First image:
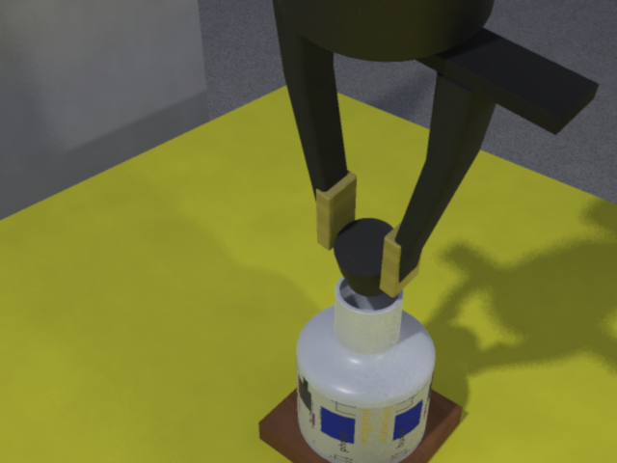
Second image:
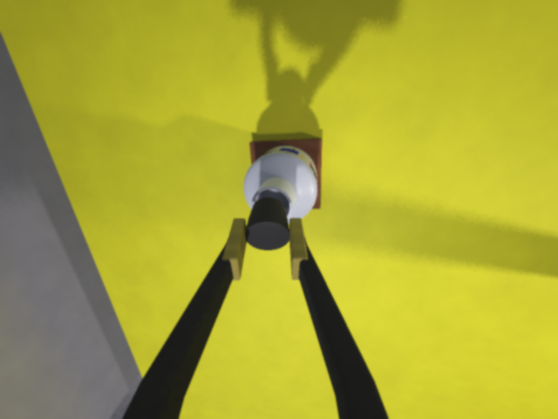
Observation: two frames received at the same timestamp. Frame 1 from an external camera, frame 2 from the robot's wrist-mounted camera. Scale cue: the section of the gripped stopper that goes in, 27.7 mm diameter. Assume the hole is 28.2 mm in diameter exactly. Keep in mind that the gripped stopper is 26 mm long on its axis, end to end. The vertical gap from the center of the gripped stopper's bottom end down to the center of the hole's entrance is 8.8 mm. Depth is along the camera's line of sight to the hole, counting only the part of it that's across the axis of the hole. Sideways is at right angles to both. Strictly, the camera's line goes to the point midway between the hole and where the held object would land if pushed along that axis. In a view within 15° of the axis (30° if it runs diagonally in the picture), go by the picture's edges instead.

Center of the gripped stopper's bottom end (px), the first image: (370, 273)
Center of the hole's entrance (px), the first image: (369, 290)
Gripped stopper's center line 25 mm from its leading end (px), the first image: (367, 247)
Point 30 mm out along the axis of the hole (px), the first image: (372, 239)
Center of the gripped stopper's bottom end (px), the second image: (268, 209)
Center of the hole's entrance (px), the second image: (271, 206)
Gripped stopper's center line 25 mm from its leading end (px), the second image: (267, 236)
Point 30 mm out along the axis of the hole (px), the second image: (263, 224)
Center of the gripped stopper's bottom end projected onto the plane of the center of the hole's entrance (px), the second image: (270, 205)
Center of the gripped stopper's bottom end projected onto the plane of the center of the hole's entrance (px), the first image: (370, 287)

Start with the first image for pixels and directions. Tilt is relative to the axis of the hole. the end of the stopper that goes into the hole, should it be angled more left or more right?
left

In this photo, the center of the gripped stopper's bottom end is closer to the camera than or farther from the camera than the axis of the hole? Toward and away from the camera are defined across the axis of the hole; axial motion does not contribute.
Farther

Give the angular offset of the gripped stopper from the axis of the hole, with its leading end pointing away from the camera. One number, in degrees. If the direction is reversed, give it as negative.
22

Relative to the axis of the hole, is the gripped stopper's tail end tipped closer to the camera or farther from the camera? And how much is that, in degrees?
Closer, 22°

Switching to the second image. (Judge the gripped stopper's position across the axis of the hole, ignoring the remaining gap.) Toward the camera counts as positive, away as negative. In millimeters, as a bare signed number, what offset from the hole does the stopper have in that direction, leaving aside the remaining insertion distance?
1.0

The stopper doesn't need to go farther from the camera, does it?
Yes, it does.
